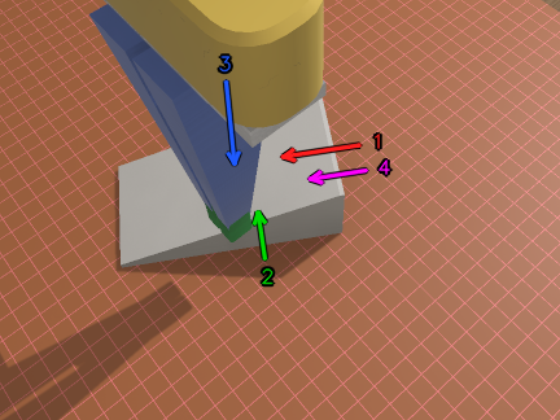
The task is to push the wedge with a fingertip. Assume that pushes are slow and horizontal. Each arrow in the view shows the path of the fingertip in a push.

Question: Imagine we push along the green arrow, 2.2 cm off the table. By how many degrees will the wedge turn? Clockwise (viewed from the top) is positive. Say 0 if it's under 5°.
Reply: 0

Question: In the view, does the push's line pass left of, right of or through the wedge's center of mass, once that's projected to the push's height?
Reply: Through it

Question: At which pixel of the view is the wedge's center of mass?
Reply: [254, 182]

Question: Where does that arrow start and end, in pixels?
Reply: From [264, 258] to [258, 212]
